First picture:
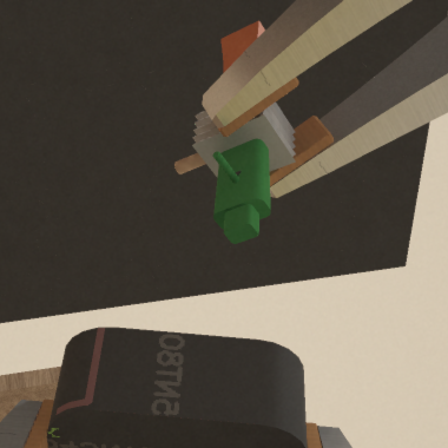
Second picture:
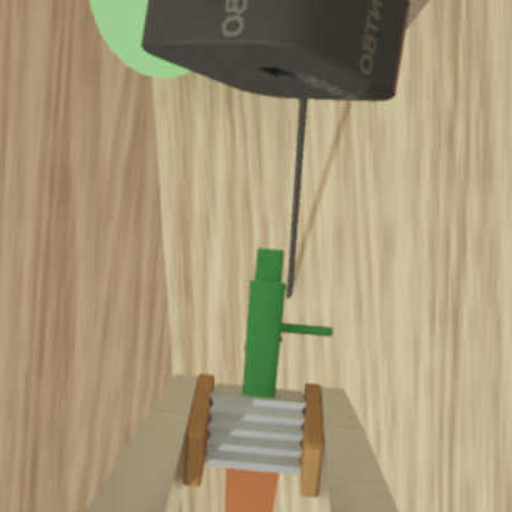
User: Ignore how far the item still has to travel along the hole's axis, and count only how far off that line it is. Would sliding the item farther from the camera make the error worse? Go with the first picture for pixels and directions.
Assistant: No

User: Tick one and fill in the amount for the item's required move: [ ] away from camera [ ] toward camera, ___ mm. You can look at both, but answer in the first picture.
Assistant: Away from camera, 8 mm

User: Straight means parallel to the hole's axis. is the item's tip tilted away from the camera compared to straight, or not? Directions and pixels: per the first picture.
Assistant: yes

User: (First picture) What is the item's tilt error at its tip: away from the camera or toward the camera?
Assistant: The tip is off by 5° away from the camera.

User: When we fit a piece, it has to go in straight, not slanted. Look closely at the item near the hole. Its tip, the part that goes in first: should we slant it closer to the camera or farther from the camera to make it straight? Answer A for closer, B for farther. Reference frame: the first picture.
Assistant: A

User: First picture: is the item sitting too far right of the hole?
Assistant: yes
